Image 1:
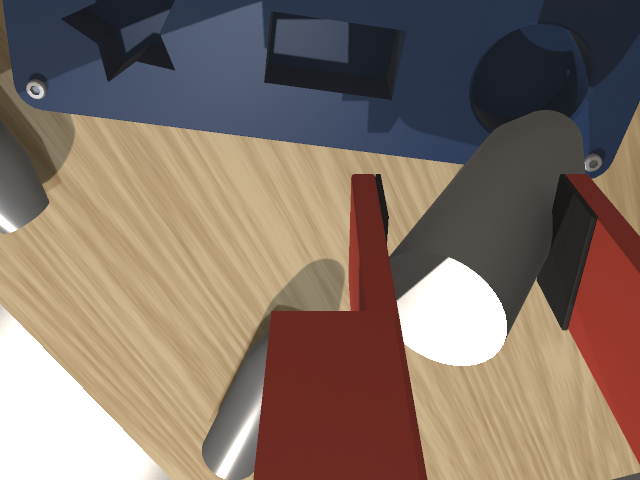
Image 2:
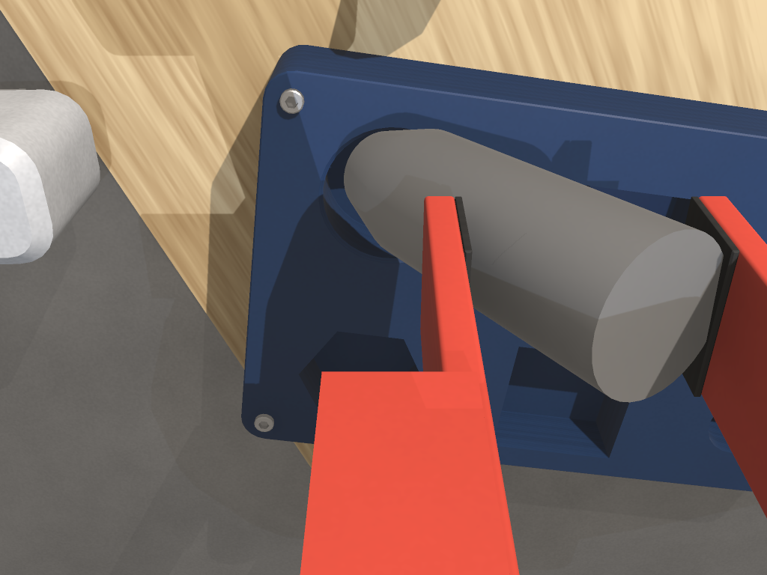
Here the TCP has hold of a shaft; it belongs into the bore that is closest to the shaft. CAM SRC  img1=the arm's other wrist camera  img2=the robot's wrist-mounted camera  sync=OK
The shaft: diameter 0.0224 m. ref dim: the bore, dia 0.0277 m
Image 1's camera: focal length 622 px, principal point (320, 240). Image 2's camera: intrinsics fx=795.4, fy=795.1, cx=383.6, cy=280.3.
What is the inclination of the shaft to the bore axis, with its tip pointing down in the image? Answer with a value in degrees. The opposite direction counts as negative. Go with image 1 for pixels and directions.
-3

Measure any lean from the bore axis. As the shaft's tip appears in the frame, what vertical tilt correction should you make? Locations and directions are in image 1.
Tip tilted down

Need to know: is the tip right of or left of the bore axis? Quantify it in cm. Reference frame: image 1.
right, 0.21 cm

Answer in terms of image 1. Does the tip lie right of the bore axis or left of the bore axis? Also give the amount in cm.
right, 0.21 cm

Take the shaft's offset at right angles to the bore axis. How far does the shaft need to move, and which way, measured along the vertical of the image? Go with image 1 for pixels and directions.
9.5 mm toward the top

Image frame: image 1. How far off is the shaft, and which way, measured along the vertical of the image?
9.5 mm toward the bottom

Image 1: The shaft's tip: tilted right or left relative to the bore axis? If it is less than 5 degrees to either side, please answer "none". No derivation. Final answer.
right
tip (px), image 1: (546, 142)
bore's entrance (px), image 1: (532, 85)
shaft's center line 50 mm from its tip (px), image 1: (469, 261)
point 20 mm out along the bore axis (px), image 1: (559, 119)
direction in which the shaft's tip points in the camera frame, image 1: [0.52, -0.52, 0.68]
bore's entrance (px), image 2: (392, 198)
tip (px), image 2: (381, 173)
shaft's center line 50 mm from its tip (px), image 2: (576, 274)
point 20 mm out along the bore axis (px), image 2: (393, 243)
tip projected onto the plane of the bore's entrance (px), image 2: (381, 152)
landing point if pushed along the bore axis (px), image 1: (533, 123)

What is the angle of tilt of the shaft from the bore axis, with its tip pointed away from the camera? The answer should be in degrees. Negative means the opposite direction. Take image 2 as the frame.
+3
